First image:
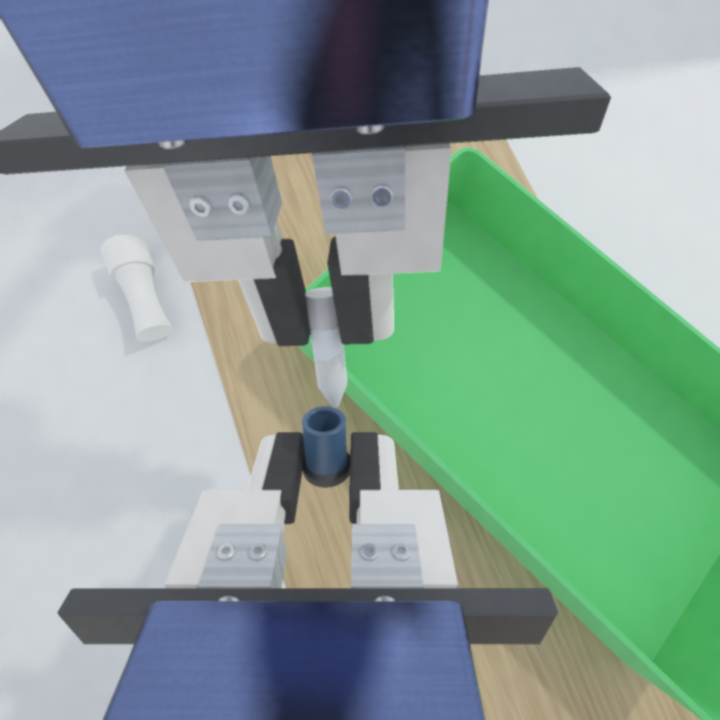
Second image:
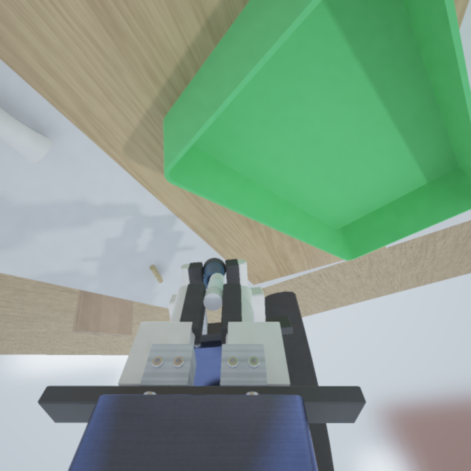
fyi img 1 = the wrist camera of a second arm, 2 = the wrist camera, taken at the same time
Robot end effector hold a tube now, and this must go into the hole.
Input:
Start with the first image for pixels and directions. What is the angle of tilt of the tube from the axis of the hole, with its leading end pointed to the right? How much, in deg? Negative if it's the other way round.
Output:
3
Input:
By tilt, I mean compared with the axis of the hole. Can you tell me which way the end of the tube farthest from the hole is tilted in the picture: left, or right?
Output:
Left
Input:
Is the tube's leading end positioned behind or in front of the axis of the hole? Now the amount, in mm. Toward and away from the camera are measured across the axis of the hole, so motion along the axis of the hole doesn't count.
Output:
behind, 5 mm
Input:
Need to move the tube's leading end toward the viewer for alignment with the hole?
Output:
yes
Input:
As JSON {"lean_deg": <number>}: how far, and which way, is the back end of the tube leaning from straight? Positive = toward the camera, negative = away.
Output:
{"lean_deg": -6}
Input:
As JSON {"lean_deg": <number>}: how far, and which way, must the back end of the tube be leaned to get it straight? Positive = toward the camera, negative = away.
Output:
{"lean_deg": 6}
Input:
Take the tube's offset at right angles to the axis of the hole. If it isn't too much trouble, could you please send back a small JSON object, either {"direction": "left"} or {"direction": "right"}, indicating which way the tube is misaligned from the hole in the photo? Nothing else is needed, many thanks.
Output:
{"direction": "right"}
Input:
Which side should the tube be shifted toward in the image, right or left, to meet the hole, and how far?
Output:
Left, 4 mm
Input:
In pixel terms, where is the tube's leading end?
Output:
(335, 405)
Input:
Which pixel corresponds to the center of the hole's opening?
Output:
(323, 419)
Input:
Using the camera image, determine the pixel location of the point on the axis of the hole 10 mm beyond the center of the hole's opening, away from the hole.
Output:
(322, 394)
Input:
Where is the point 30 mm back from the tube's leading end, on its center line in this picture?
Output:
(325, 321)
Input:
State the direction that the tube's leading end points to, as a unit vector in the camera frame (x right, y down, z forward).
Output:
[0.07, 0.88, 0.47]
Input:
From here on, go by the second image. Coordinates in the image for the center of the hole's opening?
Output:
(214, 282)
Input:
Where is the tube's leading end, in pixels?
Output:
(218, 275)
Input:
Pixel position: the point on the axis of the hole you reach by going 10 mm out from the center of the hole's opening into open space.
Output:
(213, 289)
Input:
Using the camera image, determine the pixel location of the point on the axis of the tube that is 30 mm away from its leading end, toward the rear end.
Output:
(214, 294)
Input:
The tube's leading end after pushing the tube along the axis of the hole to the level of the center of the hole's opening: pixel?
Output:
(218, 274)
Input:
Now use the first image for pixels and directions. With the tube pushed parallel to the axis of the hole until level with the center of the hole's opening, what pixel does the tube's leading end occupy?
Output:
(335, 408)
